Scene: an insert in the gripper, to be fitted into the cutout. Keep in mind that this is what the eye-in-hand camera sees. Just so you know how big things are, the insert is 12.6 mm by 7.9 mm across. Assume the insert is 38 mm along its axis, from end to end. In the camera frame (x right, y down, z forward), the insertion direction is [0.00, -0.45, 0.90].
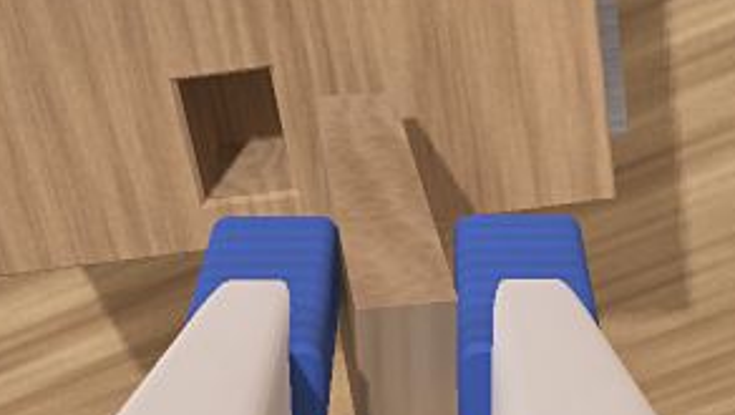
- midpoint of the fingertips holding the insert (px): (396, 263)
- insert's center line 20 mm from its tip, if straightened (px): (346, 260)
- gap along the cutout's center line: 5 mm
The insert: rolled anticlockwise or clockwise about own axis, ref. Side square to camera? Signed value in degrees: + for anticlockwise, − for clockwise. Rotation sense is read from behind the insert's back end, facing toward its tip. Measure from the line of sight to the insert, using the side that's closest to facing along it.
-10
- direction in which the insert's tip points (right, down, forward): [-0.15, -0.42, 0.90]
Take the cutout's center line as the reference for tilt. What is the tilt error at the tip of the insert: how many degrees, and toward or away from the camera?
3° away from the camera
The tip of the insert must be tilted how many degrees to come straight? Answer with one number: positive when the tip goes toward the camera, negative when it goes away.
+3°
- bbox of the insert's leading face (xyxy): [312, 91, 394, 209]
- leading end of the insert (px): (354, 151)
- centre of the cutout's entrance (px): (236, 138)
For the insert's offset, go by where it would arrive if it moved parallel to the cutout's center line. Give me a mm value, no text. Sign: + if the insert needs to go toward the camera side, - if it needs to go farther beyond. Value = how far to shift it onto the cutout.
-3
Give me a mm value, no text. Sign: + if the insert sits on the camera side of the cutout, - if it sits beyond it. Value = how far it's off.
3
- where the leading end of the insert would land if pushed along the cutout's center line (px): (356, 126)
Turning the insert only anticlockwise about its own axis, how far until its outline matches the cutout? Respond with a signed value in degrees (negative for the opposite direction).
8
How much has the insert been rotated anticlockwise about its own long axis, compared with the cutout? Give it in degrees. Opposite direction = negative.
-8
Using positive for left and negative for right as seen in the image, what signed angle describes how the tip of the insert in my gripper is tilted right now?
8°
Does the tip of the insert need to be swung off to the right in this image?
Yes.
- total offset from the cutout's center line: 13 mm
